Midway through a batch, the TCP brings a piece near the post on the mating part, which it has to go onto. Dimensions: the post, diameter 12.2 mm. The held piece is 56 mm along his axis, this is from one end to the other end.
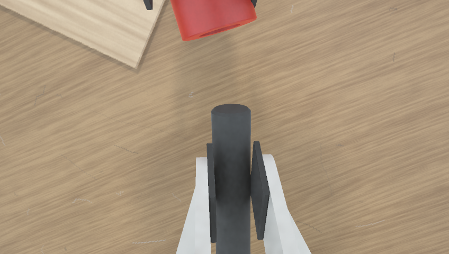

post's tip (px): (230, 108)
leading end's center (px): (219, 30)
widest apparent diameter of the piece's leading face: 78 px
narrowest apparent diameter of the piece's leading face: 5 px
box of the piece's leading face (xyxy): [182, 18, 257, 41]
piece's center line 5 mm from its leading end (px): (215, 13)
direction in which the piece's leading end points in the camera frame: [0.28, 0.94, 0.20]
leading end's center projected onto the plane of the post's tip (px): (221, 102)
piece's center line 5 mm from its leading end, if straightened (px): (219, 12)
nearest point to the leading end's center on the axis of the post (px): (229, 31)

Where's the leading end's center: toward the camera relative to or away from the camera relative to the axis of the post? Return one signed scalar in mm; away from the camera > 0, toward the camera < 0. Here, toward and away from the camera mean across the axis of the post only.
7

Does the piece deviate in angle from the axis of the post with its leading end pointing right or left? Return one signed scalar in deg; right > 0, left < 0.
15

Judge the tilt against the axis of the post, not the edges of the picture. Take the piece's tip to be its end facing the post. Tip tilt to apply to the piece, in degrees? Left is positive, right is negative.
+15°

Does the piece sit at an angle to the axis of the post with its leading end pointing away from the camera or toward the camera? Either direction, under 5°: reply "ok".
toward
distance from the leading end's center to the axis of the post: 7 mm
